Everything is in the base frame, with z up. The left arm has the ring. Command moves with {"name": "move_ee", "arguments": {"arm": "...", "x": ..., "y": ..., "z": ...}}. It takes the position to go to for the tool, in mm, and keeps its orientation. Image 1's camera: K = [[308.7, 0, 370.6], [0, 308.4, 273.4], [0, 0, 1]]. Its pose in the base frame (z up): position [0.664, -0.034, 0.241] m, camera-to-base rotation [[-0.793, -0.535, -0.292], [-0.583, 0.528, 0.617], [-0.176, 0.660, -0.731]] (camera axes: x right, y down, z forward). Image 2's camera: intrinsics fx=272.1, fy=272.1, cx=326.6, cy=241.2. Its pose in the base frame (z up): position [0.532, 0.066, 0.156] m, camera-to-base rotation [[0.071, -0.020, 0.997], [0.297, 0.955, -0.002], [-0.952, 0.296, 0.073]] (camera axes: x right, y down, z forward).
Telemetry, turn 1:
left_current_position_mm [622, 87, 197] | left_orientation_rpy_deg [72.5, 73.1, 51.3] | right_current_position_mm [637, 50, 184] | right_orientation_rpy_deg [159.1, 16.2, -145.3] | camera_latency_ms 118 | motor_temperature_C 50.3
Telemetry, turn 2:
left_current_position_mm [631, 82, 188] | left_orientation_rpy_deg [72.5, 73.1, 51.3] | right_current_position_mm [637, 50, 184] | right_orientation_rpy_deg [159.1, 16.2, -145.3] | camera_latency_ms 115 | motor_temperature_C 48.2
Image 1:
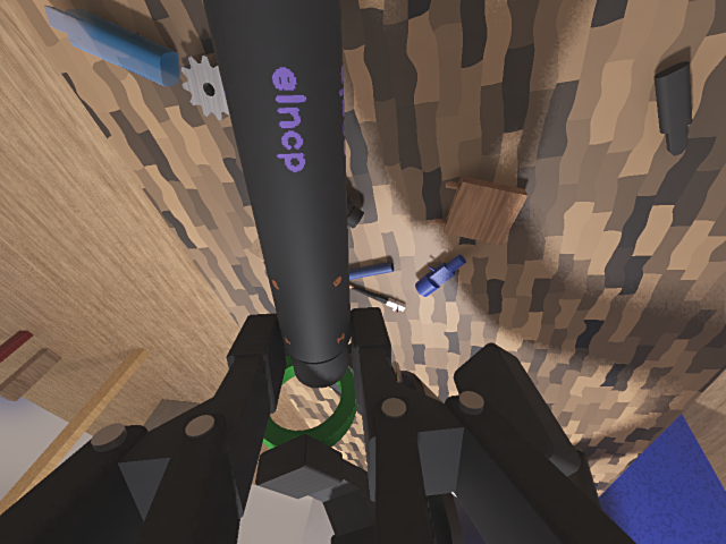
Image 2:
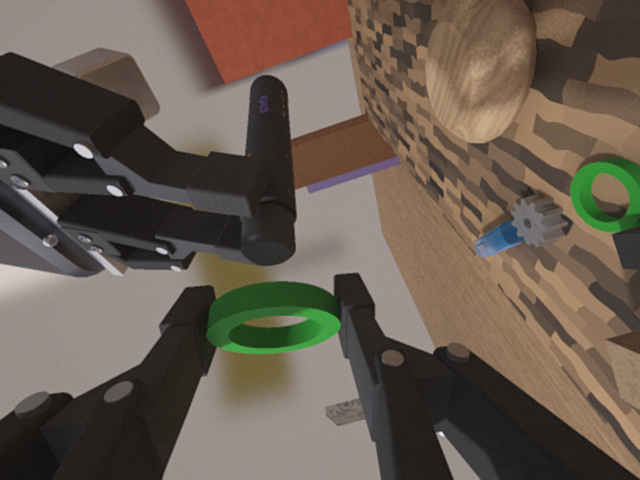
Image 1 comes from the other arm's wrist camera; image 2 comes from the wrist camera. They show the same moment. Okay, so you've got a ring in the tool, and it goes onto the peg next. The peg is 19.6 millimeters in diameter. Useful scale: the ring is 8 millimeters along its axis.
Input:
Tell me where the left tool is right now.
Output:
[631, 82, 188]
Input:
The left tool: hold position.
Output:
{"name": "move_ee", "arguments": {"arm": "left", "x": 631, "y": 82, "z": 188}}
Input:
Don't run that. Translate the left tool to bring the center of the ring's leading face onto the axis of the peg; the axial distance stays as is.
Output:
{"name": "move_ee", "arguments": {"arm": "left", "x": 624, "y": 77, "z": 187}}
